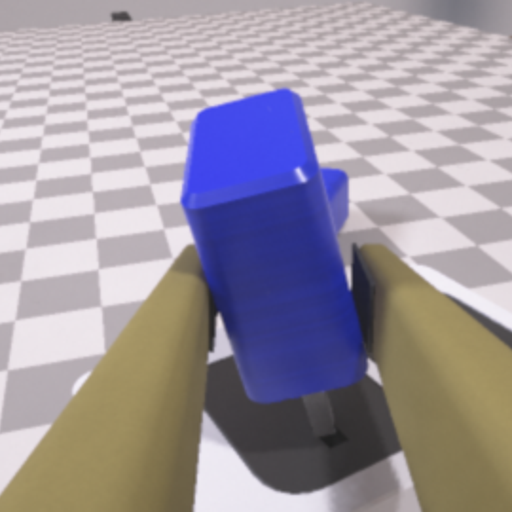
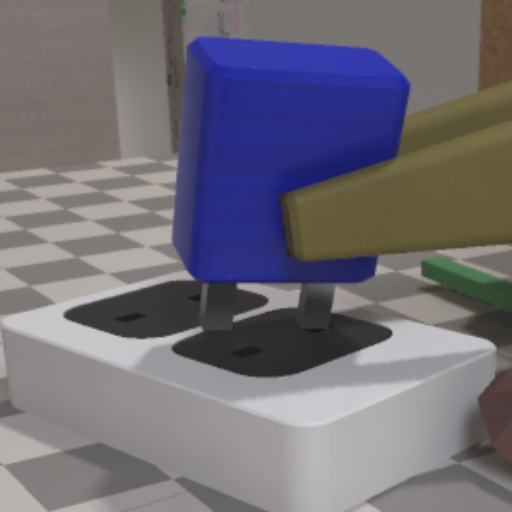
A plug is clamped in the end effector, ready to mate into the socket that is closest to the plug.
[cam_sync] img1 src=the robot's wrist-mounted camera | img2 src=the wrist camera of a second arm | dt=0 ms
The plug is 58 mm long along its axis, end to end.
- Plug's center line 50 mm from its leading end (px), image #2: (295, 96)

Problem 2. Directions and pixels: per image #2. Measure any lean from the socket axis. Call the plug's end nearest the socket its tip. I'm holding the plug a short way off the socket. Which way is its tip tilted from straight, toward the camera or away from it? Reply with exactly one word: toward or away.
away

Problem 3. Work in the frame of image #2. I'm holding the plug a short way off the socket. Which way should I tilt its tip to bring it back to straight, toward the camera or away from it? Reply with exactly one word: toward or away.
toward

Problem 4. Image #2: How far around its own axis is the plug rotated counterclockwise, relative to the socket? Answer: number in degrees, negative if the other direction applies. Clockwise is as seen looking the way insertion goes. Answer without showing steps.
-28

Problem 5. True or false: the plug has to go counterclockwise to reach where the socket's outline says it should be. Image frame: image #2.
True.
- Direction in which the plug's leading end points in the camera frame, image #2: [-0.15, 0.81, 0.56]
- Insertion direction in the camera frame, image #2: [0.01, 0.90, 0.43]

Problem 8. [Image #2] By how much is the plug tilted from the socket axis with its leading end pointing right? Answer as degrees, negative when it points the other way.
-9

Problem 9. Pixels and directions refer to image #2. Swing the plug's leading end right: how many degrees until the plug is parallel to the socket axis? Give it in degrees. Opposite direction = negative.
+9
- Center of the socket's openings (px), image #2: (283, 339)
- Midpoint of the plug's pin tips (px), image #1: (317, 383)
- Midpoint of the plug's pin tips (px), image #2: (264, 327)
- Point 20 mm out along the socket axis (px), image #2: (280, 247)
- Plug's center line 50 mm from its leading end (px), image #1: (255, 172)
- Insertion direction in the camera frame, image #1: [0.05, 0.95, 0.31]

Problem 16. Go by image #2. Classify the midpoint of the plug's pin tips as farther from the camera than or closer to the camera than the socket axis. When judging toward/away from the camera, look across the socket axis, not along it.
Farther
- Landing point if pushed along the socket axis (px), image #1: (317, 391)
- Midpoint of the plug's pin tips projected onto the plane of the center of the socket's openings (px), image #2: (264, 335)
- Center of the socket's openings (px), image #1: (297, 401)
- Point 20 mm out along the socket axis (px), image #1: (295, 315)

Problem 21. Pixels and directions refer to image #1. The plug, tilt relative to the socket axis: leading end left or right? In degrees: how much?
Right, 12 degrees

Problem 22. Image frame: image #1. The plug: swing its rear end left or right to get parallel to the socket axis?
Right
